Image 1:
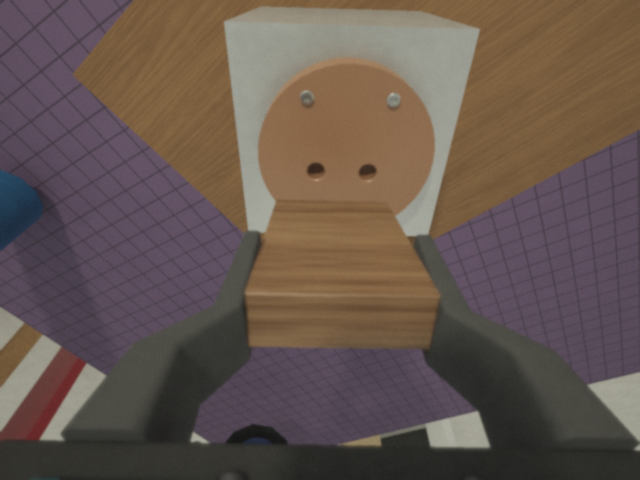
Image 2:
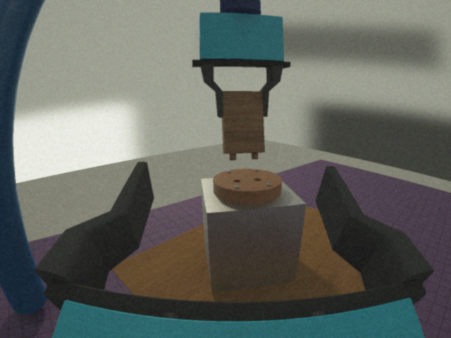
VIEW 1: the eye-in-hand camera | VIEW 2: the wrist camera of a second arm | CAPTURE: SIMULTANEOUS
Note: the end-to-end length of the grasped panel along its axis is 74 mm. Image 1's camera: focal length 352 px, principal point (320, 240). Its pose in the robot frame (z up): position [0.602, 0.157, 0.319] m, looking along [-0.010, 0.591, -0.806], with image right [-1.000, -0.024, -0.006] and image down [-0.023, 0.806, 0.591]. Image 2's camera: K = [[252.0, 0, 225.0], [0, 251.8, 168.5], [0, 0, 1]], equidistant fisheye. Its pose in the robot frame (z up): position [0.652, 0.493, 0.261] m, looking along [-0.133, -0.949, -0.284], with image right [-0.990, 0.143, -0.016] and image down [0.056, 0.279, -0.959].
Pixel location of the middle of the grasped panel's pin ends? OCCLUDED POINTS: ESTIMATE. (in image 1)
(330, 212)
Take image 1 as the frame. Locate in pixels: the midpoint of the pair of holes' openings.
(341, 172)
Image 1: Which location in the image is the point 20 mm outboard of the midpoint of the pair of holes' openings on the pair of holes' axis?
(343, 193)
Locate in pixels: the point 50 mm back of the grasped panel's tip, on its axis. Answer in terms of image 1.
(336, 271)
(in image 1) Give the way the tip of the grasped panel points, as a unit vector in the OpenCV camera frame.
[-0.01, -0.41, 0.91]
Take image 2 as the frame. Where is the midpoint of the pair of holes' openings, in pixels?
(247, 180)
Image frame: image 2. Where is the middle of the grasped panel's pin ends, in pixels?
(244, 159)
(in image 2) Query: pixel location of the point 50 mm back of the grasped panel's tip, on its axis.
(242, 113)
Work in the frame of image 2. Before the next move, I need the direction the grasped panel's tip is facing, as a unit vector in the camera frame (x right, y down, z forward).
[0.04, 1.00, 0.08]
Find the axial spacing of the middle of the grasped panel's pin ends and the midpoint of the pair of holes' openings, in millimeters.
26 mm
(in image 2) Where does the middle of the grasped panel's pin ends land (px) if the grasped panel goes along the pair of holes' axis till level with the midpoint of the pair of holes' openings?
(243, 182)
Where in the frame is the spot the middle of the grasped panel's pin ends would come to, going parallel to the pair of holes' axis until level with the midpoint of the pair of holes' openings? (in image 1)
(329, 183)
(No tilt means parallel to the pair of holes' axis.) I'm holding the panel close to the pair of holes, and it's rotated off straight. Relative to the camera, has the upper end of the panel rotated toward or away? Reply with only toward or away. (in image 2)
away
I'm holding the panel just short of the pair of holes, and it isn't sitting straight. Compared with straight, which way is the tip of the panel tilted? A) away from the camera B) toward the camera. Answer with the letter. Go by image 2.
B
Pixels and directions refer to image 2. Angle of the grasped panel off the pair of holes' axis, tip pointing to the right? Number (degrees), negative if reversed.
2
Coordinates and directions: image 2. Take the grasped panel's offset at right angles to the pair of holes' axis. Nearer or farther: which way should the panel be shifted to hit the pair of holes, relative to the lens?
Farther
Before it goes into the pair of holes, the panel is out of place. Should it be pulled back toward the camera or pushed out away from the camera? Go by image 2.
Pushed out
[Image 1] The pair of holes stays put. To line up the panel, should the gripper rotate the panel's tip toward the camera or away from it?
Rotate the tip 12° toward the camera.
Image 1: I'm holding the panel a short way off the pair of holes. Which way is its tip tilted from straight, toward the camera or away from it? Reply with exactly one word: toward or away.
away
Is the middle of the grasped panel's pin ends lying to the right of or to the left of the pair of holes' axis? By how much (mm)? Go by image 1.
left, 6 mm
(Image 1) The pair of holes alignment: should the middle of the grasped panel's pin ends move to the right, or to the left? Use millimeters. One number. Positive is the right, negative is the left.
6
